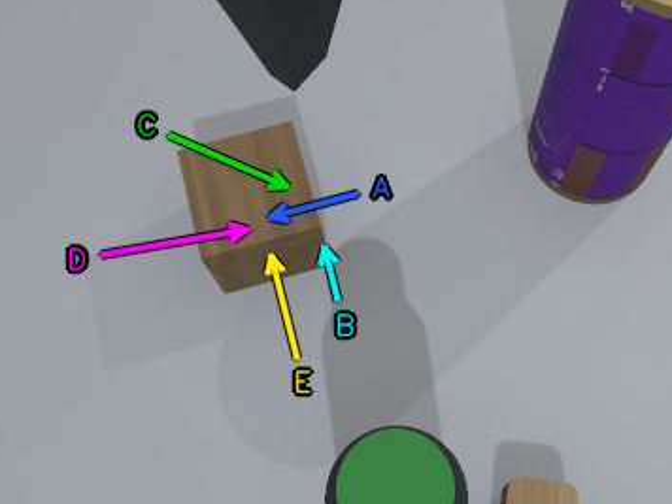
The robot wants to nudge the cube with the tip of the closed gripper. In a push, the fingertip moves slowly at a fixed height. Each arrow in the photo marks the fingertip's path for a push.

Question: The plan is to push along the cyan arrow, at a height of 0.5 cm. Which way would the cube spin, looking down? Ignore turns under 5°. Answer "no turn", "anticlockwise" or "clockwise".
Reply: anticlockwise
